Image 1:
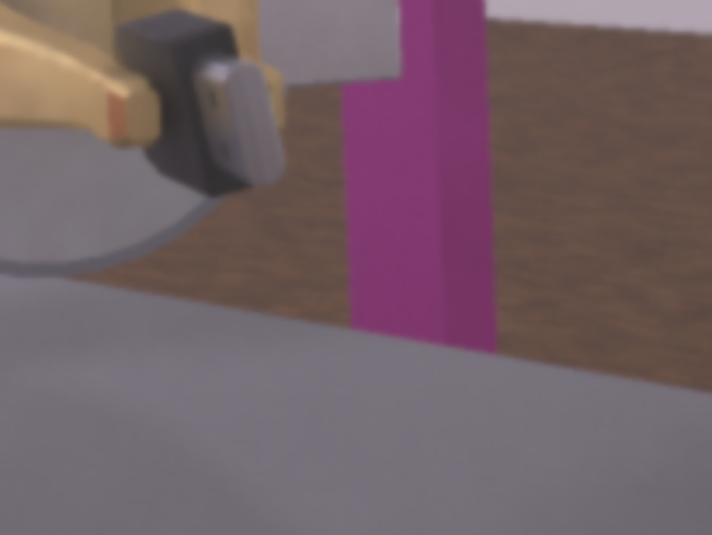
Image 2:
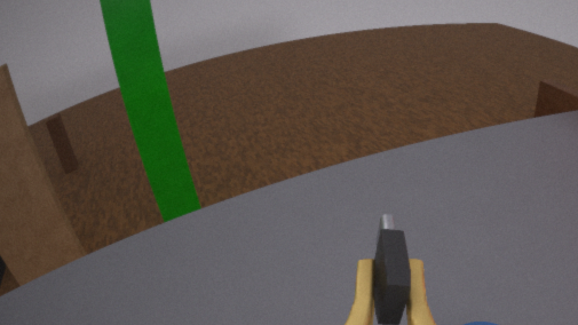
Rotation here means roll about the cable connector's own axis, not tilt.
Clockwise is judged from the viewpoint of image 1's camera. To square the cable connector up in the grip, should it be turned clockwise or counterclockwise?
clockwise
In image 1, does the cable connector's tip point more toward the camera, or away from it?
toward
